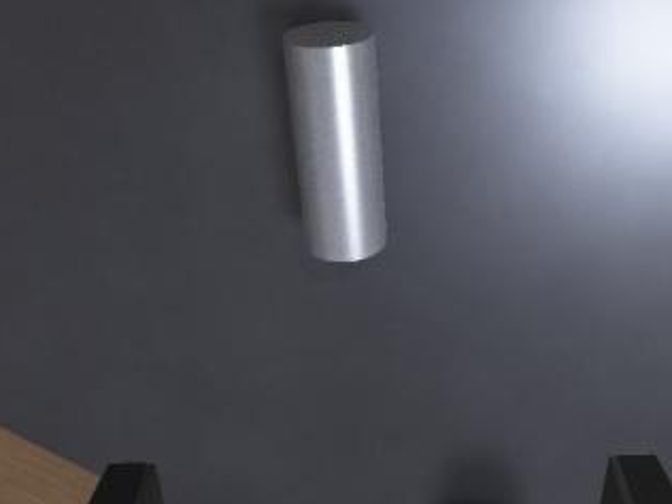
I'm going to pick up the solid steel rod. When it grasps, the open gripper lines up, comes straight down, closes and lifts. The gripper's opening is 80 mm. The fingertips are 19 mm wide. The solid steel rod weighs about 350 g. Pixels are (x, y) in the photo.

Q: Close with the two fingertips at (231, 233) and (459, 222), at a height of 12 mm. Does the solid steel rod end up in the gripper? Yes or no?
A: Yes
